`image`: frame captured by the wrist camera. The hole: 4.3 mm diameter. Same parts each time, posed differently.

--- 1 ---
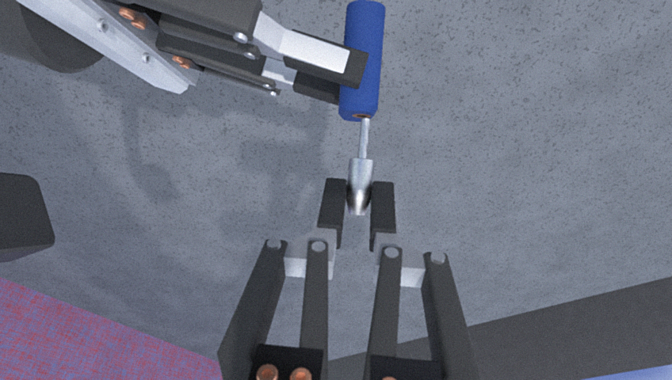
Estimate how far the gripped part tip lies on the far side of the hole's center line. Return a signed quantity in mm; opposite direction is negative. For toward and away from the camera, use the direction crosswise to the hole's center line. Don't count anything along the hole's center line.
-1
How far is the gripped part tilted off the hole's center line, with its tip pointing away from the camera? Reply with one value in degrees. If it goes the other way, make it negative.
-1
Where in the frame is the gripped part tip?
[365, 117]
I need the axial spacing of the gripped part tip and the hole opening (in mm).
1

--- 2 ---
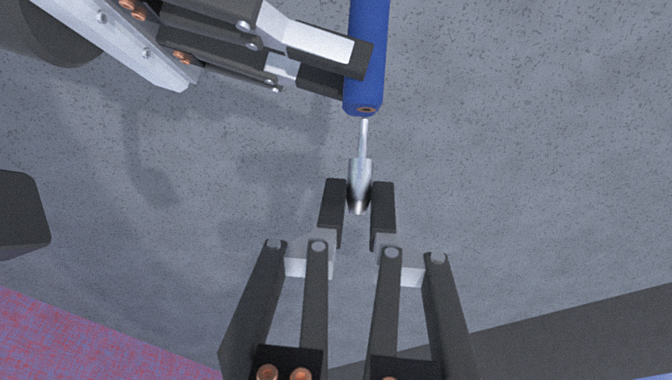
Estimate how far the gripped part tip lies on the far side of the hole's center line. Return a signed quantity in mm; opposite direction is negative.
4
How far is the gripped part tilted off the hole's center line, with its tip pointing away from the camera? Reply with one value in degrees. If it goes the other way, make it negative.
1
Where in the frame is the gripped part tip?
[364, 118]
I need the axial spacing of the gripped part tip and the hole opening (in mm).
3
